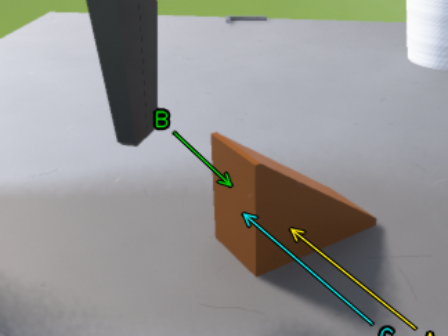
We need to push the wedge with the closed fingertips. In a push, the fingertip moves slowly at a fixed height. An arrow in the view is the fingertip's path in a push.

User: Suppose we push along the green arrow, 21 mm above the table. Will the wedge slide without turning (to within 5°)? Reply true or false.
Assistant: false
